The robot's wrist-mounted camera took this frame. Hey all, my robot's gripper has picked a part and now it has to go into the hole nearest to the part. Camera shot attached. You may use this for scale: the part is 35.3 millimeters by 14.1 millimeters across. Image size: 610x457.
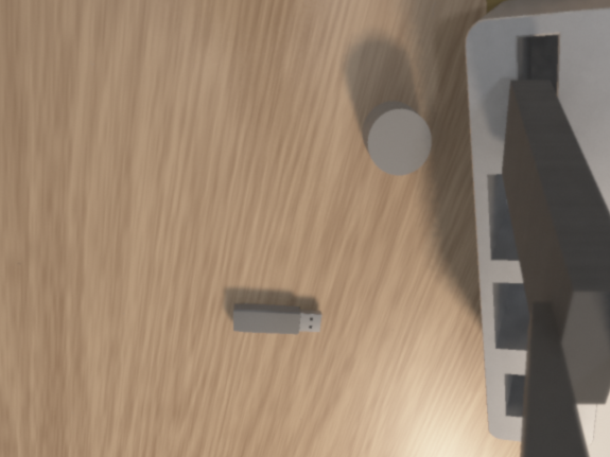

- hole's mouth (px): (537, 90)
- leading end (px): (524, 128)
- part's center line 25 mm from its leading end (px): (533, 159)
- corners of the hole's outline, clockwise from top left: (516, 37), (558, 34), (555, 138), (518, 139)
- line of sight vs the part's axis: 25°
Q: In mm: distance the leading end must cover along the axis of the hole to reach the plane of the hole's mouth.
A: Unclear from nearly end-on: roughly 0 to 20 mm. A look from the side would settle it.
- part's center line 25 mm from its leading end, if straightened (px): (516, 150)
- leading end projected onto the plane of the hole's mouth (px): (526, 123)
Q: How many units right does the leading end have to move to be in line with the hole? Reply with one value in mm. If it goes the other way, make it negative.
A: 2.8
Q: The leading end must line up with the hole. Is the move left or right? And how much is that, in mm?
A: 2.8 mm right
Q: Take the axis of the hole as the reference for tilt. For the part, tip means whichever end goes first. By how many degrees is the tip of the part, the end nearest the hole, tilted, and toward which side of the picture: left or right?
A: 14° to the left
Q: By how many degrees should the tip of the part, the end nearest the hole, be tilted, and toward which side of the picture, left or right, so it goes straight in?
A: 14° to the right
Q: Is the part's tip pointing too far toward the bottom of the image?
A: No
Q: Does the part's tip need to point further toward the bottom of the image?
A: Yes
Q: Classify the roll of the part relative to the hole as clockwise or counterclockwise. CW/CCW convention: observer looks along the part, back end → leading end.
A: clockwise
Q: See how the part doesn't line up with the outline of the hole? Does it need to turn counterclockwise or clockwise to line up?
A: counterclockwise
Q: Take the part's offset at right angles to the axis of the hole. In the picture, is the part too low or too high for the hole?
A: It's too low in the picture.
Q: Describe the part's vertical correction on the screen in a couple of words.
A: Move it up
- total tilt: 15°
